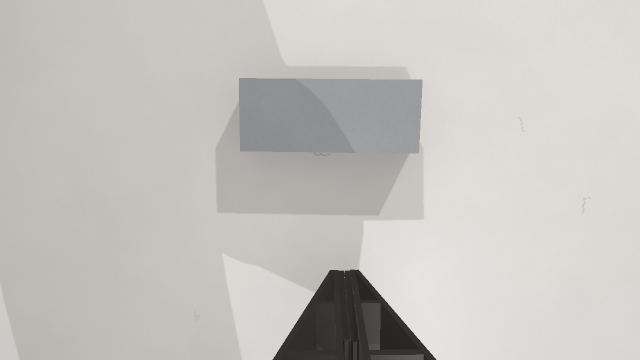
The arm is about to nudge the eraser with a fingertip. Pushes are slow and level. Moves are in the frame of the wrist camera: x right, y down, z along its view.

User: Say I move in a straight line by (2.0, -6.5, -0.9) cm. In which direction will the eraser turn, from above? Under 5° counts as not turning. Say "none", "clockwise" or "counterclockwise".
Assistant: counterclockwise
